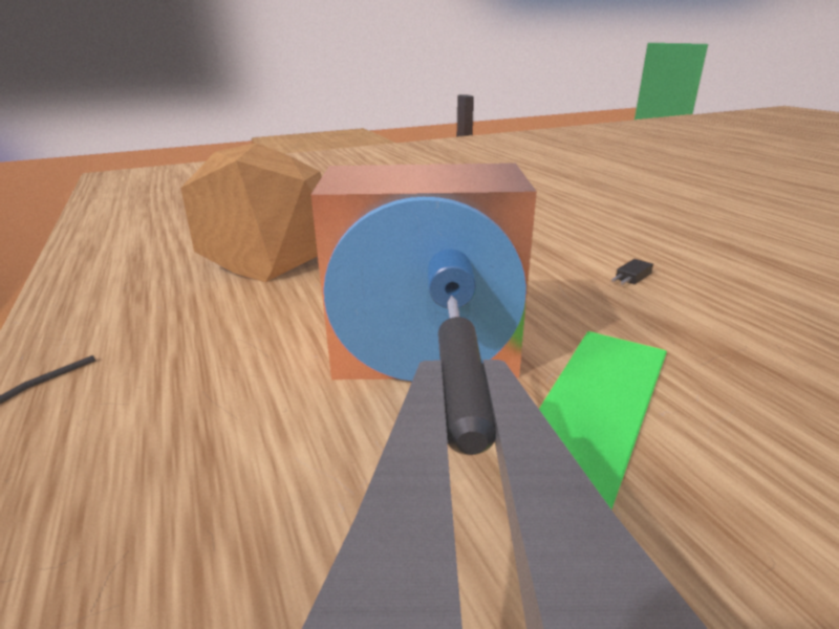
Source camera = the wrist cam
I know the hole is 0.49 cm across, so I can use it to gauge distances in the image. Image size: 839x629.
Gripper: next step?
It's lined up and straight, so slide it straight in.
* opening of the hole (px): (452, 288)
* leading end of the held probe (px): (451, 296)
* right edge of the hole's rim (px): (460, 287)
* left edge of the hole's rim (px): (444, 289)
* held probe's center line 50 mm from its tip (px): (465, 396)
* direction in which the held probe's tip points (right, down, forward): [0.00, -0.48, 0.88]
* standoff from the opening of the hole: 6.8 mm
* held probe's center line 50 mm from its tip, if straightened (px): (465, 396)
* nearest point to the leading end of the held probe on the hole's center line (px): (453, 298)
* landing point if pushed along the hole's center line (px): (450, 287)
